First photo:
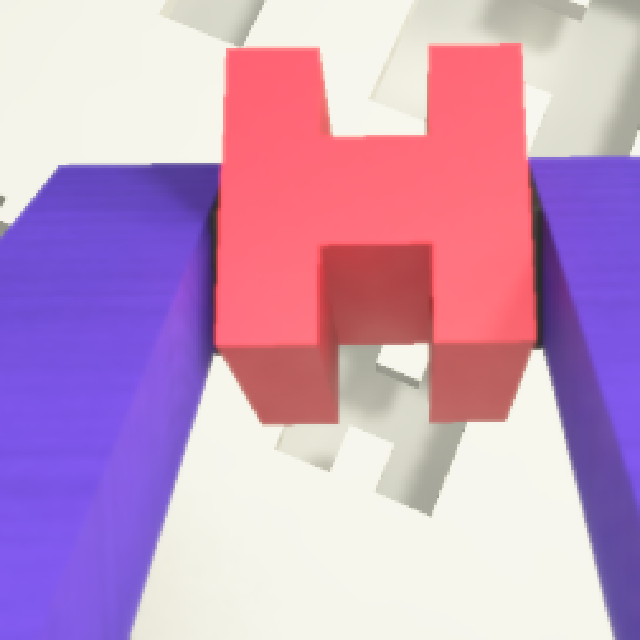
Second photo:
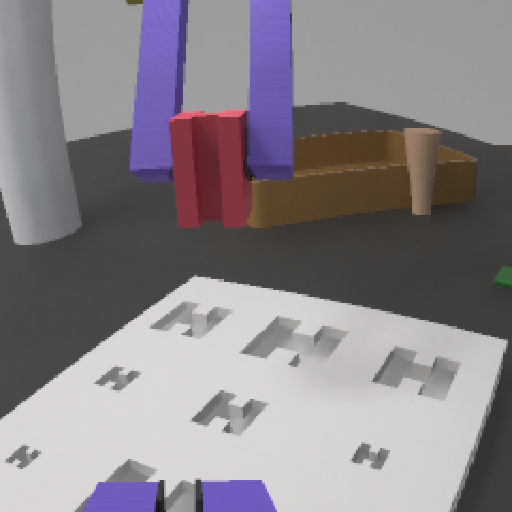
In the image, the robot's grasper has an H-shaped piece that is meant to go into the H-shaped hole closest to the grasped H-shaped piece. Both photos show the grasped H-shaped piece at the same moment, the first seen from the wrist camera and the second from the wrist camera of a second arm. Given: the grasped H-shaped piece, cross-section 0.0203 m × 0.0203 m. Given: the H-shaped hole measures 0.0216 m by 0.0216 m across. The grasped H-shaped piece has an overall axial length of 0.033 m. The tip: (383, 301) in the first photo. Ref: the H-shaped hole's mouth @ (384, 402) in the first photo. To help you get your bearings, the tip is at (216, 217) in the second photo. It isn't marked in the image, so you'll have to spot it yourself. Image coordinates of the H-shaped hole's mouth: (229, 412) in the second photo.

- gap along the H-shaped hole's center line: 74 mm
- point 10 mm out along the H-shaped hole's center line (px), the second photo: (226, 390)
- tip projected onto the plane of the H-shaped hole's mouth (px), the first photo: (366, 444)
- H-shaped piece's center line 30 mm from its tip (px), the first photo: (375, 202)
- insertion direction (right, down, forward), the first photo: [-0.04, 0.42, 0.91]
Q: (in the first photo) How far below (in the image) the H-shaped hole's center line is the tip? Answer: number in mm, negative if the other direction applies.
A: +5
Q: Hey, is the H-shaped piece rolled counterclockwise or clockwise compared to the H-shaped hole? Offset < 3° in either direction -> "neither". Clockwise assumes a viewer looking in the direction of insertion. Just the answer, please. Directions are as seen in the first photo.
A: counterclockwise
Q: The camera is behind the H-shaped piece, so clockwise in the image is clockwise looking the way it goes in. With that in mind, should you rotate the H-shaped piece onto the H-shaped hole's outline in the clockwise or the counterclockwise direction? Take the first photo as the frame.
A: Rotate it in the clockwise direction.
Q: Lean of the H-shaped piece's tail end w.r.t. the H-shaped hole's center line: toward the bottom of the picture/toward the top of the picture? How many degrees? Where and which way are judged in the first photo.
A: down, 1.4°
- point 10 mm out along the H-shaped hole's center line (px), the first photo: (387, 387)
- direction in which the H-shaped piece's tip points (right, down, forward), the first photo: [0.00, 0.40, 0.92]
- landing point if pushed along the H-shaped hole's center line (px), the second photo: (237, 403)
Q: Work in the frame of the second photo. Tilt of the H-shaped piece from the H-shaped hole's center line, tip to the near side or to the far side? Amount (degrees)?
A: near side, 0.9°
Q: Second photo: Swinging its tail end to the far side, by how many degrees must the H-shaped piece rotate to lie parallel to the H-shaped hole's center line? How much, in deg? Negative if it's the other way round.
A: -0.9
